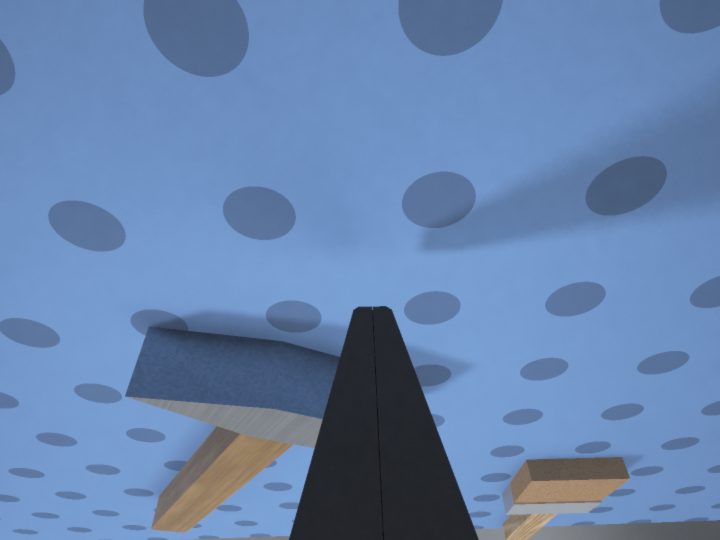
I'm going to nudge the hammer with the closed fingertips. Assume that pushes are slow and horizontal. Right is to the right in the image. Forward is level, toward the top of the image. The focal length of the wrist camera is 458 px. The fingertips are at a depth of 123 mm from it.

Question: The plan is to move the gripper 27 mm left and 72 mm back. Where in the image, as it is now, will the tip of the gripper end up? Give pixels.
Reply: (297, 423)

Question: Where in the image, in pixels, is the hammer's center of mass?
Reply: (291, 409)

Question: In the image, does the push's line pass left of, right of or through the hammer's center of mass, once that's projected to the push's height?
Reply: Through it

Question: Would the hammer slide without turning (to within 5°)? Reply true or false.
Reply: true
